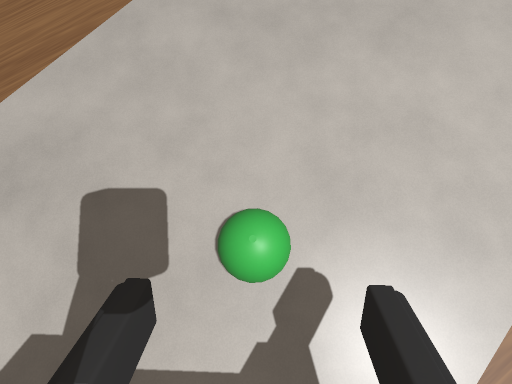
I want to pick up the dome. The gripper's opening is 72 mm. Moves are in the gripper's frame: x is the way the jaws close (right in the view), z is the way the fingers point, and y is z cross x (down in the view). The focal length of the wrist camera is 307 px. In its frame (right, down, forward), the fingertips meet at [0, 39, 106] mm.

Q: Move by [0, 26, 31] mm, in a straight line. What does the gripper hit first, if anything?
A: The table

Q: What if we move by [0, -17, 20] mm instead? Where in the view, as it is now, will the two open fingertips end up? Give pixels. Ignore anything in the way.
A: [167, 228] and [353, 232]

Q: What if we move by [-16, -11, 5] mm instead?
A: [111, 266] and [317, 272]

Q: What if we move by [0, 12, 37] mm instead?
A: [184, 266] and [336, 270]

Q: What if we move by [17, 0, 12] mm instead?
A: [207, 280] and [398, 286]

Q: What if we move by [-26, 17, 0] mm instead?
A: [91, 335] and [285, 342]
